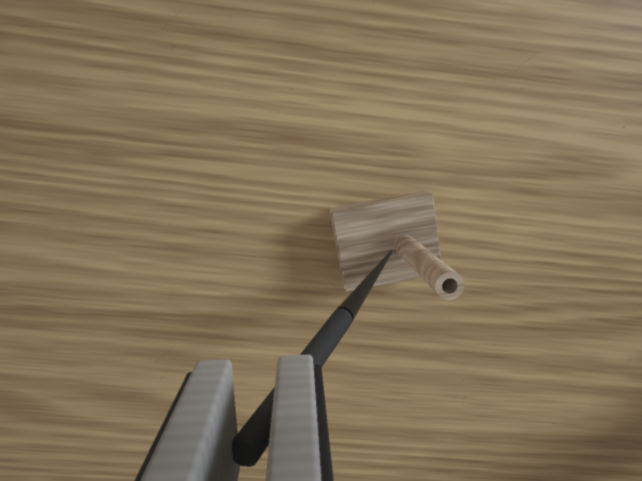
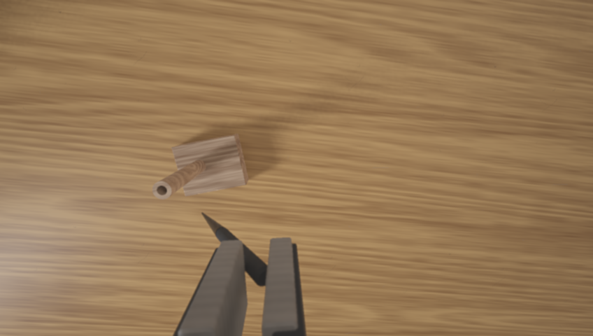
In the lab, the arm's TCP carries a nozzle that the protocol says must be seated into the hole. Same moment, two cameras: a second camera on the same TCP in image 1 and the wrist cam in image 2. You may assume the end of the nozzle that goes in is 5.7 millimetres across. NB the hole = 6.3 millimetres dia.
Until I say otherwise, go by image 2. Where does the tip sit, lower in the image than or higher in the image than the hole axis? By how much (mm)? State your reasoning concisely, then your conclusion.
Tip at (202, 213), hole at (161, 190)
Gap along the axis ≈ 1.8 mm
Pushed straight in, it lands at (203, 212)
Its miss has a component of 22.4 px toward the bottom of the picture
Scale that way ≈ 1.54 px/mm
Offset = 22.4 / 1.54 = 14.5 mm
Answer: 14.5 mm lower
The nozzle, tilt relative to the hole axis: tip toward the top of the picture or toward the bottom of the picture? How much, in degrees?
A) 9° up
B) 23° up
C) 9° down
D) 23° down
C
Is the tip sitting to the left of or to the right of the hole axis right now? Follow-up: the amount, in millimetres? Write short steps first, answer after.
Tip at (202, 213), hole at (161, 190)
Gap along the axis ≈ 1.8 mm
Pushed straight in, it lands at (203, 212)
Its miss has a component of 39.1 px right
Scale that way ≈ 1.64 px/mm
Offset = 39.1 / 1.64 = 23.8 mm
Answer: 23.8 mm right
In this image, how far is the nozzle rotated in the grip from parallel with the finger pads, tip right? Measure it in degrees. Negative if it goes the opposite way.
-27
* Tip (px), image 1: (391, 251)
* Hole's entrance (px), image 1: (449, 286)
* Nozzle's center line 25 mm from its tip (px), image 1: (371, 278)
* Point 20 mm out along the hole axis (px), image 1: (469, 303)
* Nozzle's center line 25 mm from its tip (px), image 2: (210, 221)
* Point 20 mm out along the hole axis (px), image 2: (145, 201)
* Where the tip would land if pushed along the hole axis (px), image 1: (390, 250)
